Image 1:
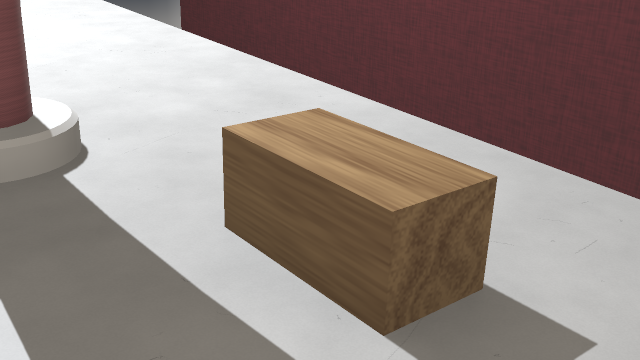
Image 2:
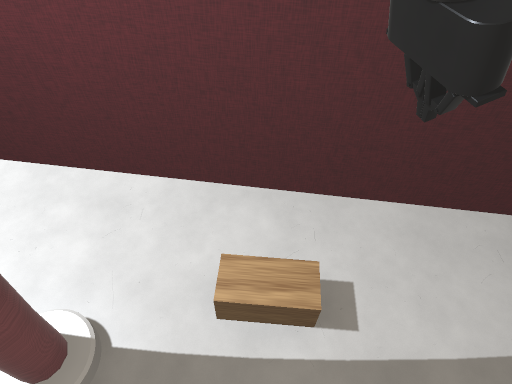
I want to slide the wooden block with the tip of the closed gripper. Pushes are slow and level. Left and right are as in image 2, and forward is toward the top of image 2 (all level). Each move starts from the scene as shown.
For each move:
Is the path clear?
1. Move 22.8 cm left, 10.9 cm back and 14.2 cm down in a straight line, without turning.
No.
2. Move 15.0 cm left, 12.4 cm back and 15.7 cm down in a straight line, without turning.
No.
